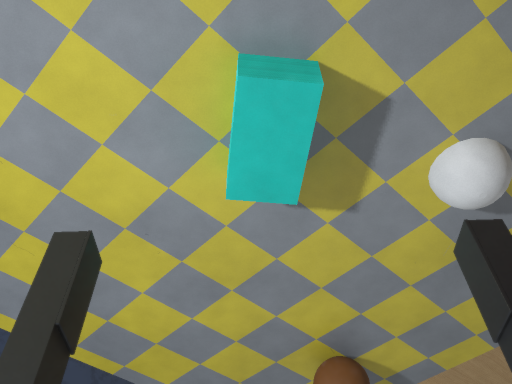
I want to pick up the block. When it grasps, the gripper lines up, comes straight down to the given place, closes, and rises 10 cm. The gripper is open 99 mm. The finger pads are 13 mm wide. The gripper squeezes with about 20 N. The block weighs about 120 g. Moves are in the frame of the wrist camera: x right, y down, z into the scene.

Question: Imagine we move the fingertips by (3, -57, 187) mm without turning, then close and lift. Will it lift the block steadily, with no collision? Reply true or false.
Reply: true

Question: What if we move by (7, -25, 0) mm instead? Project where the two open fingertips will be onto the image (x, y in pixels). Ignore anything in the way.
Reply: (124, 156) and (485, 146)

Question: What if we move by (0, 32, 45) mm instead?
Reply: (137, 318) and (407, 311)

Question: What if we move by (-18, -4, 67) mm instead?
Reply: (107, 217) and (347, 210)

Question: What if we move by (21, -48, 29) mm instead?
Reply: (189, 92) and (486, 83)

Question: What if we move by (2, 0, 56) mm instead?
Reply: (150, 230) and (404, 222)
